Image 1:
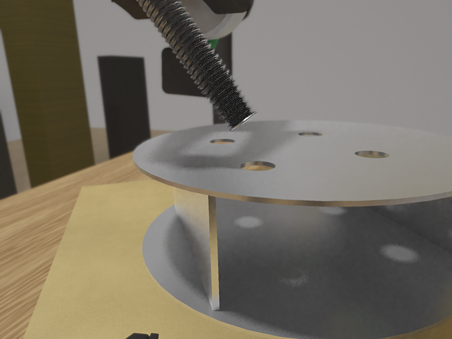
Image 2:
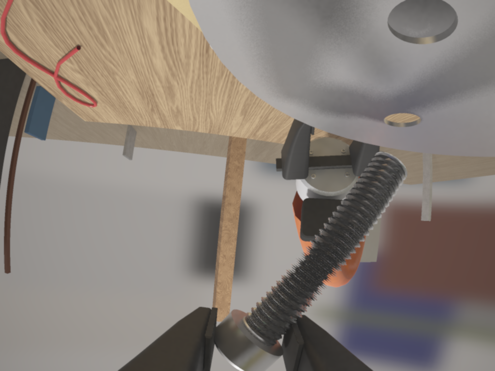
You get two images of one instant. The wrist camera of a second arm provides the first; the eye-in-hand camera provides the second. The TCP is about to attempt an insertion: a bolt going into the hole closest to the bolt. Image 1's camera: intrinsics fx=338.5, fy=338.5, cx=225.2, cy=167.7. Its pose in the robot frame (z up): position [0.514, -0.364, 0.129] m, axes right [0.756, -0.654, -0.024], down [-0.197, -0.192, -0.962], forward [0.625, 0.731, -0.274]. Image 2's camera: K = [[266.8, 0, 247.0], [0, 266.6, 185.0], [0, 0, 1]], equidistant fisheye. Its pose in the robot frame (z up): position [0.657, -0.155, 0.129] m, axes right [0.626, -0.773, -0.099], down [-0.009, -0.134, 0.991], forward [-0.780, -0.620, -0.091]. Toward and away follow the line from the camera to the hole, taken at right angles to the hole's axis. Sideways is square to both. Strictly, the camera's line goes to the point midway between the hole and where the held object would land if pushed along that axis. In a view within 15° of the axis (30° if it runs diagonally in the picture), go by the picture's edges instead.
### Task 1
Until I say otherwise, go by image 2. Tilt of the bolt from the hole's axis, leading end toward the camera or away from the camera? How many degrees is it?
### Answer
Away, 21 deg
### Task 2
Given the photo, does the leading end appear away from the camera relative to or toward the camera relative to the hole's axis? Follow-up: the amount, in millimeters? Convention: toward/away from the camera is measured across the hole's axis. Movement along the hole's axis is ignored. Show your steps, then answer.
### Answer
Image 2: leading end at [391, 165], hole at [402, 120]
Image 1: leading end at [243, 122], hole at [257, 165]
Let g be the gap along the axis, d the offset away from image 2's camera, and s the offset to the right in image 2
s ≈ -5.2 mm
In image 2 it looks 17.2 mm out along the axis: 0.94 g + 0.35 d + 0.01 s = 17.2
In image 1 it looks 19.2 mm out along the axis: 0.96 g - 0.24 d + 0.12 s = 19.2
Solving: g = 19.7 mm, d = -3.7 mm
Answer: Toward, 3.7 mm
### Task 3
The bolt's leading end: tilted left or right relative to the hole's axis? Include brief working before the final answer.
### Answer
Leading end at [391, 165]
50 mm back along its center line: [314, 270]
If it were straight, that would be at [379, 293]
The difference has a component of 61.9 px left
At about 2.61 px/mm, that's 61.9 / 2.61 = 23.7 mm
Its tail end leans asin(23.7 / 50) = 28° that way, so its leading end points right
Answer: Right
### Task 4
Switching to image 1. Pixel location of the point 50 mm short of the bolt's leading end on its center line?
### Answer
[177, 27]
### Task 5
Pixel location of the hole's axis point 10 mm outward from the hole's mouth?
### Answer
[257, 144]
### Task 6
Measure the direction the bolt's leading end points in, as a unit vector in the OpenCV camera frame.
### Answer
[0.58, 0.81, 0.10]
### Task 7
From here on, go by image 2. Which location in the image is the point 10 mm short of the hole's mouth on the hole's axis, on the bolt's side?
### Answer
[403, 143]
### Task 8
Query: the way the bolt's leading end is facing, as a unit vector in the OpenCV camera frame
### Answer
[0.65, -0.75, 0.09]
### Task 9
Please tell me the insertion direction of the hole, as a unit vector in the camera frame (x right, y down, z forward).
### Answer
[0.10, -0.99, 0.09]
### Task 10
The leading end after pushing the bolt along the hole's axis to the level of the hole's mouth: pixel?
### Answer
[390, 117]
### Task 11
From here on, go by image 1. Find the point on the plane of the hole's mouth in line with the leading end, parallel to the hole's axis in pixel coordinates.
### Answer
[244, 165]
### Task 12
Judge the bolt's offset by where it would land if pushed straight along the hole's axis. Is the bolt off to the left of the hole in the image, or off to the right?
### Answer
It's off to the left.
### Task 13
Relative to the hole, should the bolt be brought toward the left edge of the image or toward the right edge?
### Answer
It should be brought toward the right edge.
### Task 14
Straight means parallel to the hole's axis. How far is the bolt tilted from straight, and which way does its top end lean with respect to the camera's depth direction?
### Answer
6 degrees, top end away from the camera
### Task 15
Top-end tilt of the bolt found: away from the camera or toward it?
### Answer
The top end is tilted 6° away from the camera.
